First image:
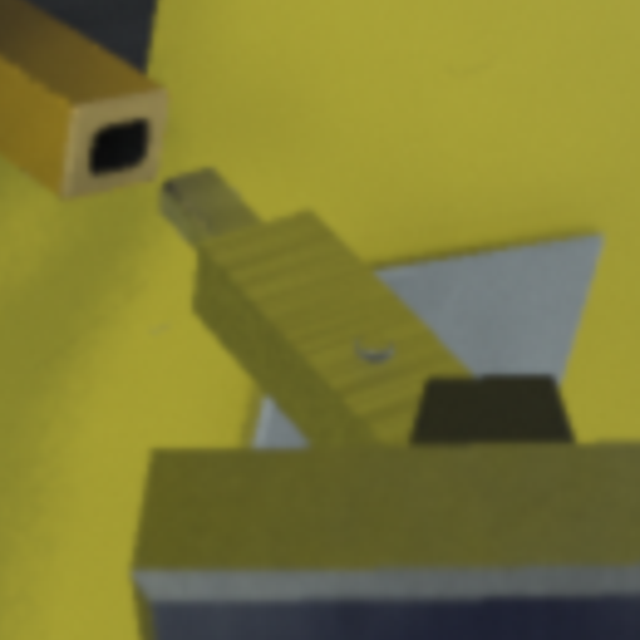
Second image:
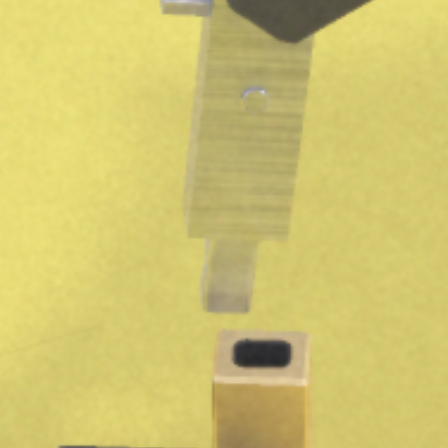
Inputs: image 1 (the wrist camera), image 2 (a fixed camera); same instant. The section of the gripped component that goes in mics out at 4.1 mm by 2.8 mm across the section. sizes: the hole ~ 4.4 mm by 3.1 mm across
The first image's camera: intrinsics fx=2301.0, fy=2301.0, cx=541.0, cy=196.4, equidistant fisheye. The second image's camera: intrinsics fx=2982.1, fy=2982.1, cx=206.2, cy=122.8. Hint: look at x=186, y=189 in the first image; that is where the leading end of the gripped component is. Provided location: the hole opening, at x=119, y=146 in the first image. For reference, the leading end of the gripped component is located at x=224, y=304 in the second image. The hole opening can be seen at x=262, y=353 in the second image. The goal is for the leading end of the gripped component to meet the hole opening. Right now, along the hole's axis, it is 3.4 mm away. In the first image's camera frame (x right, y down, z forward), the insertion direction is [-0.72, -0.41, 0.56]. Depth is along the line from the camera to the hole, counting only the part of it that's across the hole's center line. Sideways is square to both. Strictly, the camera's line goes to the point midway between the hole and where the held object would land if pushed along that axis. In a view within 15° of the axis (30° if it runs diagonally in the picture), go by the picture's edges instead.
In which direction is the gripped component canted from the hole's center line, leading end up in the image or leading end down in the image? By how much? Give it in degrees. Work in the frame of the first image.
Up, 10°
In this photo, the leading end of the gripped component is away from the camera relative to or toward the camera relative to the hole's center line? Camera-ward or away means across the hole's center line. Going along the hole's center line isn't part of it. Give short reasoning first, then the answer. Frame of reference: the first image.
The first image: leading end at x=186, y=189, hole at x=119, y=146
The second image: leading end at x=224, y=304, hole at x=262, y=353
Let g be the gap along the axis, d the offset away from the first image's camera, and s the offset downward in the first image
s ≈ -0.1 mm
In the first image it looks 5.1 mm out along the axis: 0.72 g + 0.69 d = 5.1
In the second image it looks -3.0 mm across the axis (right is positive): -0.78 d + 0.63 s = -3.0
Solving: g = 3.5 mm, d = 3.8 mm
Answer: Away
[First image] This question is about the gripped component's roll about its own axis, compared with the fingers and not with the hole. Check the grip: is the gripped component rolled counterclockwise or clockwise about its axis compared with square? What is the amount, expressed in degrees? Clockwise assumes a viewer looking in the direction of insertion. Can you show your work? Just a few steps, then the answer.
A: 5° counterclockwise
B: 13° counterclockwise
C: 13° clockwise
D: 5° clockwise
Across its leading end, its midline runs from x=158, y=197 to x=213, y=181
Square in the fingers, that would run from x=158, y=199 to x=214, y=179
So it's rolled about 5° clockwise
Answer: D
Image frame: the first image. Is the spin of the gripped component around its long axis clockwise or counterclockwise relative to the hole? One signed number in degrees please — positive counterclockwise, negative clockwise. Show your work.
Across its leading end, its midline runs from x=158, y=197 to x=213, y=181
Matched to the hole, that would run from x=159, y=193 to x=213, y=185
So it's rolled about 9° counterclockwise
Answer: 9
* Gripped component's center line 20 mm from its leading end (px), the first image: x=361, y=377
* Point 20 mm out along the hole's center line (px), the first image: x=327, y=284
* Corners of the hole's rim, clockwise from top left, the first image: x=95, y=130, x=149, y=119, x=143, y=163, x=89, y=174
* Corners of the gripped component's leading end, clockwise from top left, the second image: x=198, y=294, x=248, y=296, x=251, y=314, x=201, y=312
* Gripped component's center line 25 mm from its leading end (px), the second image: x=256, y=33
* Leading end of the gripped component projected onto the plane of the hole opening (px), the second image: x=225, y=336
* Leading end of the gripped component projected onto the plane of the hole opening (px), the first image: x=153, y=167
